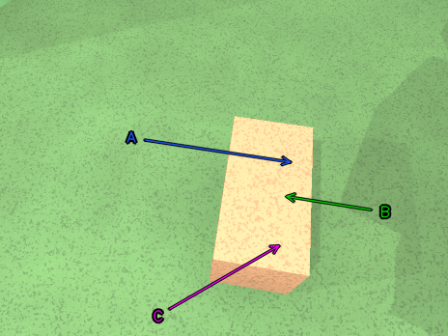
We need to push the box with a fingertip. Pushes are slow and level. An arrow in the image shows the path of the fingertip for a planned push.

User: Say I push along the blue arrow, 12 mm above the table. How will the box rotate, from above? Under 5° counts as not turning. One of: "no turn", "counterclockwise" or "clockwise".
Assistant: clockwise
